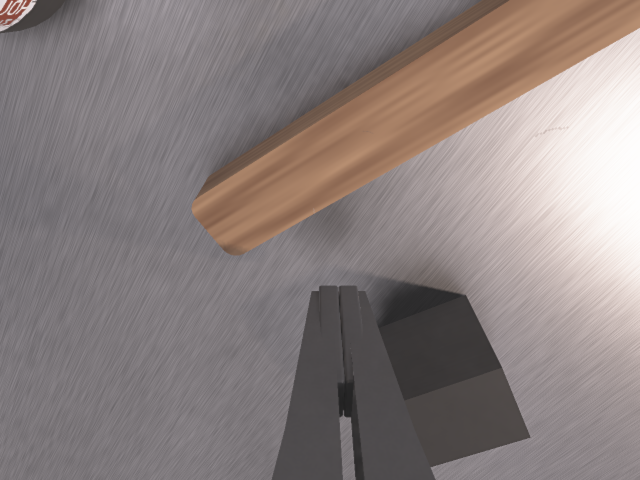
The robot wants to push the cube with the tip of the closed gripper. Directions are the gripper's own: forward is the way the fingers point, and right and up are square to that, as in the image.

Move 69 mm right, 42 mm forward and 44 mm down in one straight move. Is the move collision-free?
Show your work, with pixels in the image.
Path of the gripper's tip: (337, 301) to (475, 322)
Height above the table: 24 mm to -18 mm
After 34 mm, a finger hits the cube at (447, 386).
Answer: No

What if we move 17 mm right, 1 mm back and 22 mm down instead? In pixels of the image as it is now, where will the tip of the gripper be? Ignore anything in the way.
(382, 352)

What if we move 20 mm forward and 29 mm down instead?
(333, 327)

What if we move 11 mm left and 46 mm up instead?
(303, 172)

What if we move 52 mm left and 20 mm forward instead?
(199, 268)
